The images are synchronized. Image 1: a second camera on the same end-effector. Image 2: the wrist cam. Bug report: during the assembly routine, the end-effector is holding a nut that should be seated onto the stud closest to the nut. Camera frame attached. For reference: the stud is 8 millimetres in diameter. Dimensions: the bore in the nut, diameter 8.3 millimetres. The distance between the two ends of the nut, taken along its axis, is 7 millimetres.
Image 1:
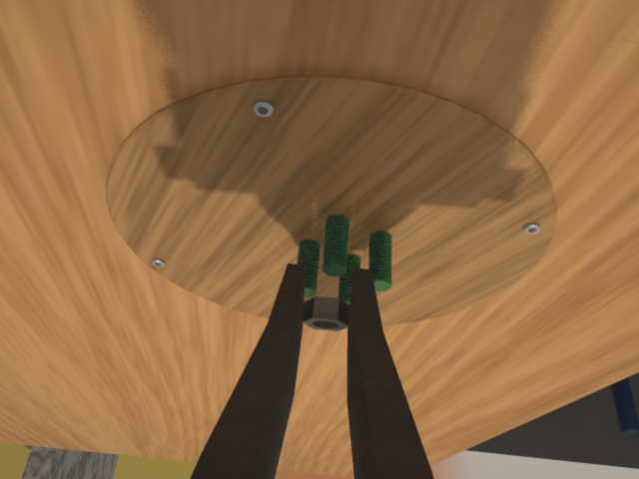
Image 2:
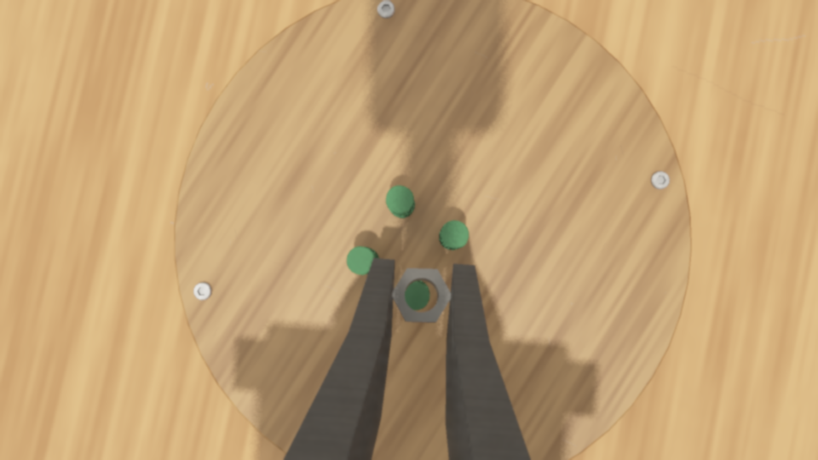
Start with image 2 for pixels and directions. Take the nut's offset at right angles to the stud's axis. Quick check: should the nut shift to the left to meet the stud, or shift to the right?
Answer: It should shift to the left.
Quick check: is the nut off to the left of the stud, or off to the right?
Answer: It's off to the right.
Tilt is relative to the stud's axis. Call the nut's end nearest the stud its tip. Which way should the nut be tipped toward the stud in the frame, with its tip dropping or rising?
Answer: rising
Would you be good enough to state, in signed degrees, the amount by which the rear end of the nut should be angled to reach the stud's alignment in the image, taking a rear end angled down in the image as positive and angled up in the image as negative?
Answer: +7°
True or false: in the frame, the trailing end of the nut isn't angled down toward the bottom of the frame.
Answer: True
